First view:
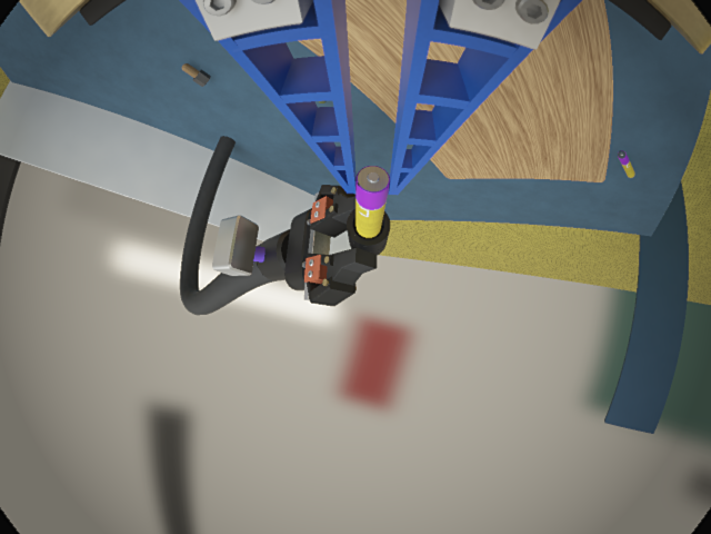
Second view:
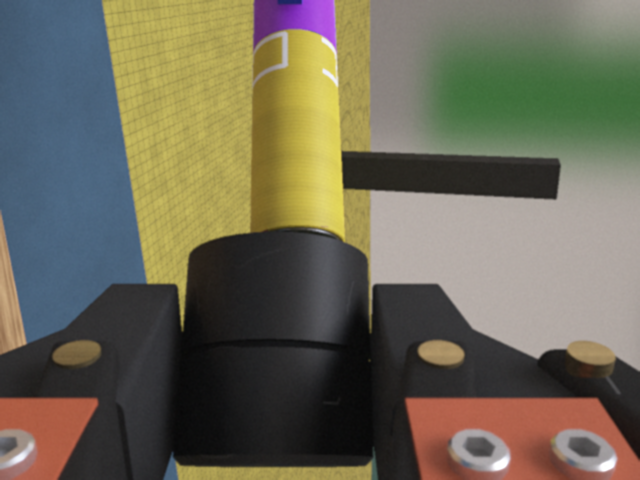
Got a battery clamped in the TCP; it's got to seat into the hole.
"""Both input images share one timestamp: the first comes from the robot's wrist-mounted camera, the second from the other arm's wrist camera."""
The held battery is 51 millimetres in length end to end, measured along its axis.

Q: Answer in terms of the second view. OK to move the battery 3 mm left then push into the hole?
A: Yes. It's already straight, so go ahead.
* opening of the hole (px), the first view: (368, 224)
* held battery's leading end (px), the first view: (368, 226)
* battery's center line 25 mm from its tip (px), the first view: (370, 206)
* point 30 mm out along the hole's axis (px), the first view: (369, 200)
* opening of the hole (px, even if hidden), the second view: (279, 264)
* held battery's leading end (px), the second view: (297, 246)
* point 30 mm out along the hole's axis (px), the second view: (283, 92)
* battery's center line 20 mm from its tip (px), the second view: (295, 131)
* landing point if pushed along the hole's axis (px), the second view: (297, 264)
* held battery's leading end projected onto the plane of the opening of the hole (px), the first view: (368, 228)
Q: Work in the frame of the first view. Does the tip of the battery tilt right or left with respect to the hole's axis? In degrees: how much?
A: 1.3° left
